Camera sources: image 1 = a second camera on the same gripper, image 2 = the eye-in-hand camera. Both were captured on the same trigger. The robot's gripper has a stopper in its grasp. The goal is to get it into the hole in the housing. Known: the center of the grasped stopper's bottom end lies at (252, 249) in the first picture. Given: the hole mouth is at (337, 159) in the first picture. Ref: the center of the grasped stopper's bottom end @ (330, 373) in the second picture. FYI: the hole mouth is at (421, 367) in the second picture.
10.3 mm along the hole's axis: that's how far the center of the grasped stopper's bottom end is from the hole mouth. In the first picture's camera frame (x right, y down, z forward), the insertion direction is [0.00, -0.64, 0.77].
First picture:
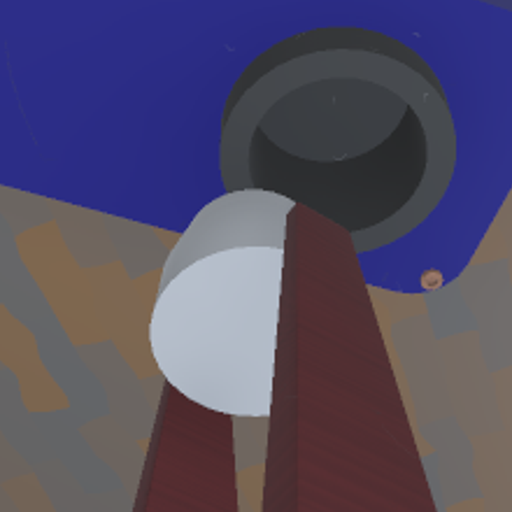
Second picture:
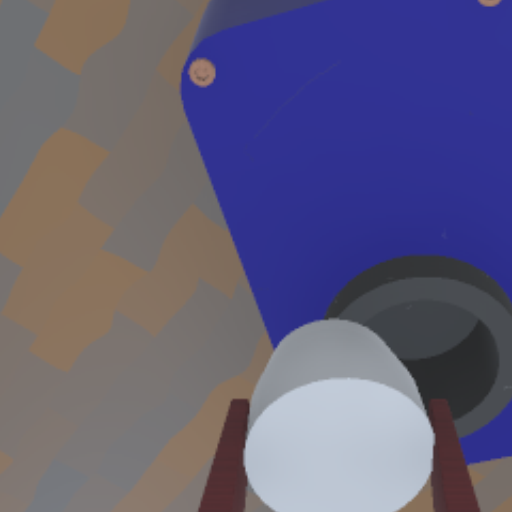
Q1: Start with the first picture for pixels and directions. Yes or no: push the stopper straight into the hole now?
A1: No. Swing the stopper's back end 4.0° away from the camera, pivoting on its leading end. Shift the stopper 16 mm right and 11 mm toward the camera. Then guide it straight in.
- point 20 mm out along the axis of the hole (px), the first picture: (345, 224)
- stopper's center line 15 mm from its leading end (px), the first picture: (253, 298)
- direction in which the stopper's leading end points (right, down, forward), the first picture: [-0.02, -0.58, 0.81]
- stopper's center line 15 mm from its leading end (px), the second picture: (336, 420)
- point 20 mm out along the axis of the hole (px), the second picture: (428, 429)
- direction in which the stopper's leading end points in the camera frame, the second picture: [-0.07, -0.62, 0.78]
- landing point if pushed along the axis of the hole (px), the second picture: (331, 342)
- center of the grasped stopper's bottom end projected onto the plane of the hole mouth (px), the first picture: (252, 216)
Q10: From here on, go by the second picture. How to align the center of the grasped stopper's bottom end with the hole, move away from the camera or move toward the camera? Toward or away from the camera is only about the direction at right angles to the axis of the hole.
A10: away
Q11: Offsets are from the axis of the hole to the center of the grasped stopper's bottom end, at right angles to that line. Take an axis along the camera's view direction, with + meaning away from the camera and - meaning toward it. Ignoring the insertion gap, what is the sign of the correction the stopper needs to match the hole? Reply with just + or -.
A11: +
